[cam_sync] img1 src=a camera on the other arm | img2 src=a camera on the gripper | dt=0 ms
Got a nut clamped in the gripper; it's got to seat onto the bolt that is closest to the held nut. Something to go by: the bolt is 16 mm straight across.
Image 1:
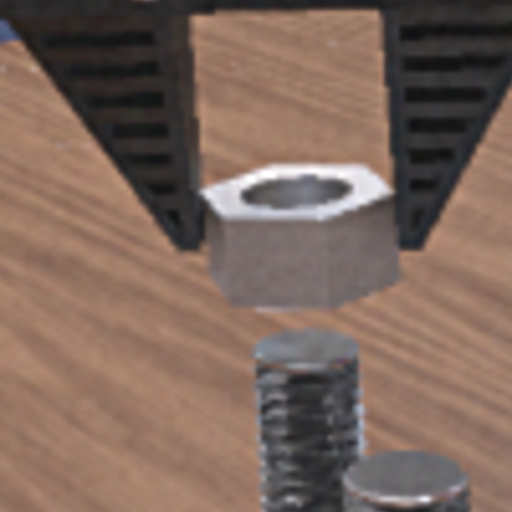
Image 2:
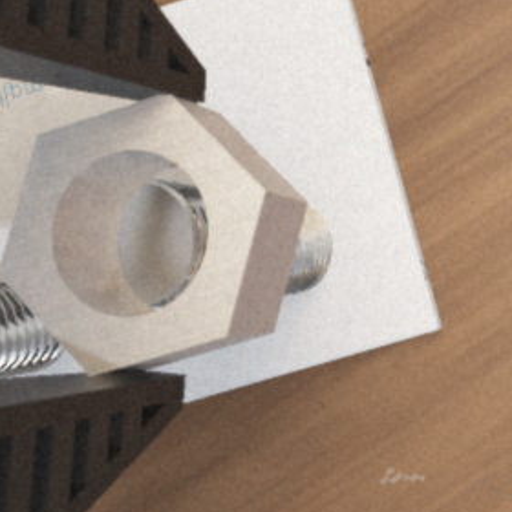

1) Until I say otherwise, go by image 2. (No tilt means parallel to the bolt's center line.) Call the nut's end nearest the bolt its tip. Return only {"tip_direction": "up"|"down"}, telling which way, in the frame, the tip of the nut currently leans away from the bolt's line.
{"tip_direction": "down"}

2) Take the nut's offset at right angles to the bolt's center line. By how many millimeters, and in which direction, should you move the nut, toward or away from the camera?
9 mm away from the camera

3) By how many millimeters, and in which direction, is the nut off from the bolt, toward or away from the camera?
9 mm toward the camera
